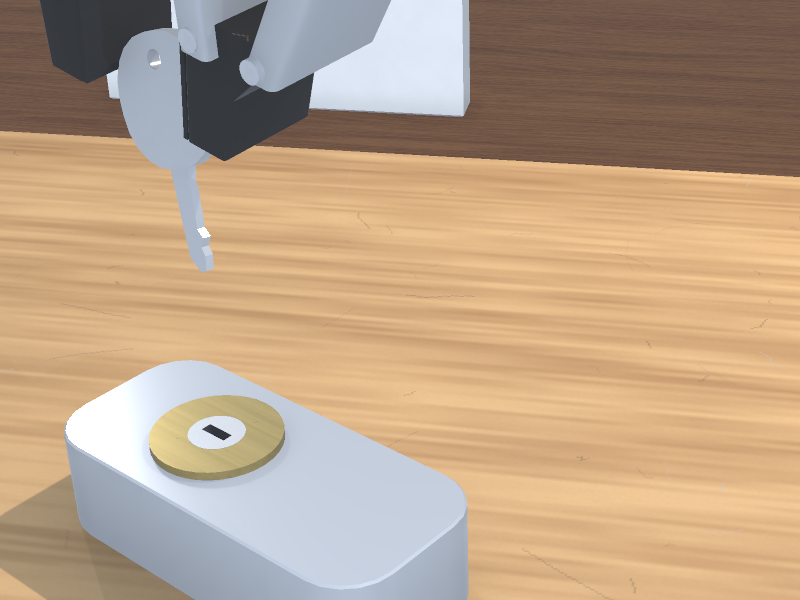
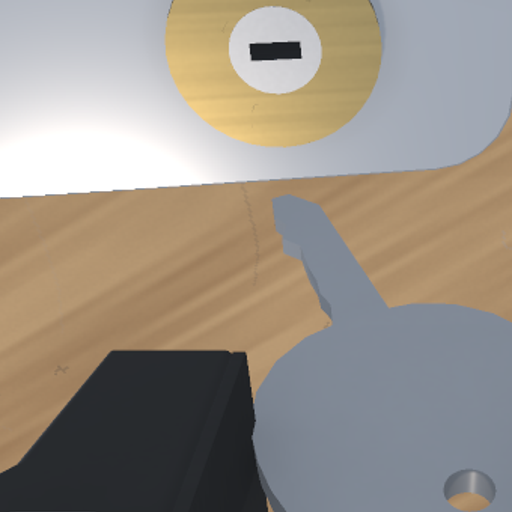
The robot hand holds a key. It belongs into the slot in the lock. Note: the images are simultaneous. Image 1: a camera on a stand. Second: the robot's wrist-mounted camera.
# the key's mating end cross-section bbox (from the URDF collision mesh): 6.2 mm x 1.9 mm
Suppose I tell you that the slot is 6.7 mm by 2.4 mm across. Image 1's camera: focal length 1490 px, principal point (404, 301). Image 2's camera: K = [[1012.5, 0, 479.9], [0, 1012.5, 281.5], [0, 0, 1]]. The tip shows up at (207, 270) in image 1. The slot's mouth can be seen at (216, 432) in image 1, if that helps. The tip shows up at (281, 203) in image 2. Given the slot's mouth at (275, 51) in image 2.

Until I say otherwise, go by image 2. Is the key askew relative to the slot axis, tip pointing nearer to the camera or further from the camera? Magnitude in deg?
nearer, 6°

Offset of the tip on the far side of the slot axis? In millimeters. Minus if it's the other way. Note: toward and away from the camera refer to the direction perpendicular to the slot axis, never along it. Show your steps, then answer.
Image 2: tip at (281, 203), slot at (275, 51)
Image 1: tip at (207, 270), slot at (216, 432)
Let g be the gap along the axis, d the offset away from image 2's camera, and s the offset to the right in image 2
s ≈ 0.4 mm
In image 2 it looks 15.5 mm out along the axis: 0.35 g + 0.94 d = 15.5
In image 1 it looks 32.1 mm out along the axis: 0.83 g + 0.32 d + 0.46 s = 32.1
Solving: g = 37.5 mm, d = 2.5 mm
Final answer: 2.5

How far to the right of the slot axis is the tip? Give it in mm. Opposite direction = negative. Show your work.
Tip at (281, 203), slot at (275, 51)
Gap along the axis ≈ 37.6 mm
Pushed straight in, it lands at (279, 68)
Its miss has a component of 3.4 px to the right
Scale that way ≈ 7.61 px/mm
Offset = 3.4 / 7.61 = 0.4 mm
Final answer: 0.4

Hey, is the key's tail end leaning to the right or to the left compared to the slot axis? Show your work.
Tip at (281, 203)
30 mm back along its center line: (402, 395)
If it were straight, that would be at (283, 385)
The difference has a component of 120.4 px to the right
At about 12.19 px/mm, that's 120.4 / 12.19 = 9.9 mm
Its tail end leans asin(9.9 / 30) = 19° that way, so its tip points to the left
Final answer: right
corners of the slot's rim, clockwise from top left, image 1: (201, 429), (210, 424), (232, 435), (223, 440)
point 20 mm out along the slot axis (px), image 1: (207, 351)
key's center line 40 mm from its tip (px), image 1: (162, 69)
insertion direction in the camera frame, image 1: [0.03, 0.87, 0.50]
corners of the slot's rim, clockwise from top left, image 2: (249, 43), (300, 41), (301, 58), (251, 61)
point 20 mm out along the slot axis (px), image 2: (276, 112)
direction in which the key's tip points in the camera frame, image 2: [-0.47, -0.59, 0.65]
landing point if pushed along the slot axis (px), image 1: (224, 426)

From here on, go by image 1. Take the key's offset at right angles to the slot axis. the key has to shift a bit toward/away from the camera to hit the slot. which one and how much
toward, 1.7 mm

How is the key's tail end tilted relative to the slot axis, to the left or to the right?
left

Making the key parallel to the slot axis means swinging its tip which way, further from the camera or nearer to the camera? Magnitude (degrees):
further, 19°
